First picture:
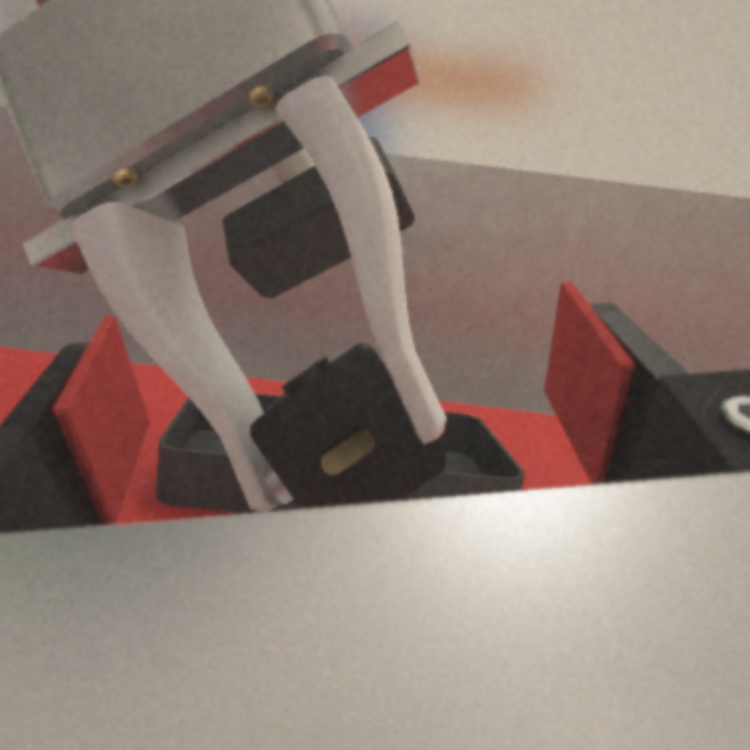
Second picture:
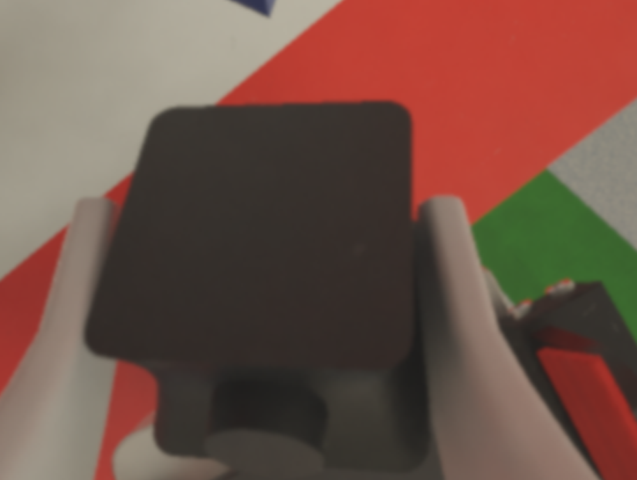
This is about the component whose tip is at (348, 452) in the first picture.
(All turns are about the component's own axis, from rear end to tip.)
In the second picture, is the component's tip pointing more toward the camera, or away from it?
away

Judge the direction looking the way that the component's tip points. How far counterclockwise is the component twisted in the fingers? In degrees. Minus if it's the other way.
-8
